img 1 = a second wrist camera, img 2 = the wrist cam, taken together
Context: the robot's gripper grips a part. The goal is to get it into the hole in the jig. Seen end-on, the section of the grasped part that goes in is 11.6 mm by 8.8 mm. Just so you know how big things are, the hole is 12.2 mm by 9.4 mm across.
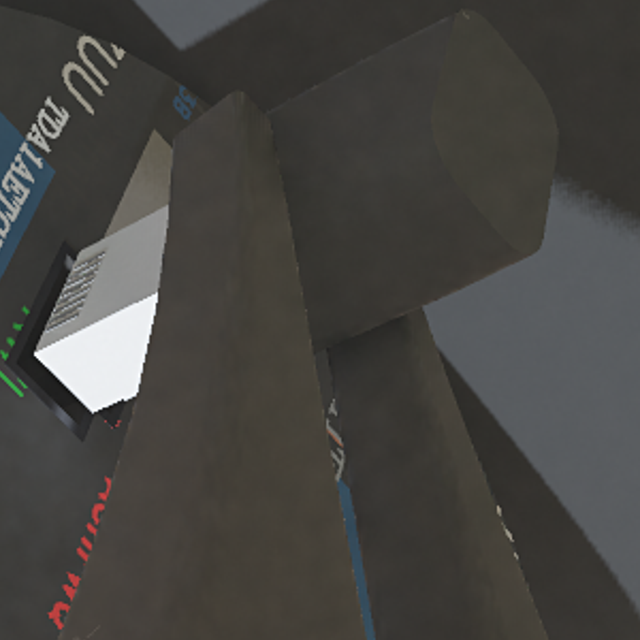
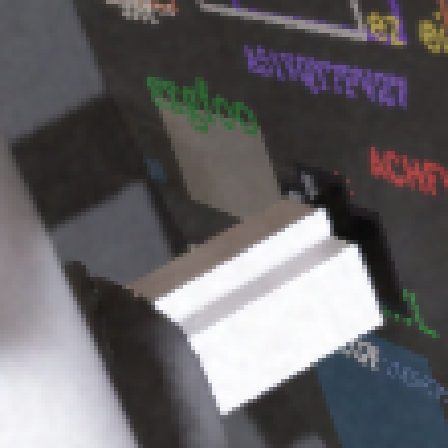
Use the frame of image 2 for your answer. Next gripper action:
Move the part 0.7 mm toward the top of the picture. Then guide it straight in.
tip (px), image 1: (84, 331)
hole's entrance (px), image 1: (72, 338)
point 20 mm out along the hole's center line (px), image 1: (273, 249)
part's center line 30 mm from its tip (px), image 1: (400, 175)
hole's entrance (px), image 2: (343, 246)
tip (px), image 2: (328, 264)
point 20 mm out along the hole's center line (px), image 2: (122, 369)
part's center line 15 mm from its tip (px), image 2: (162, 358)
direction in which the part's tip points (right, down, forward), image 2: [0.86, -0.48, 0.16]
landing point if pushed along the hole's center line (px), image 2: (348, 253)
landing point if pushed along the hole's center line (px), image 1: (66, 338)
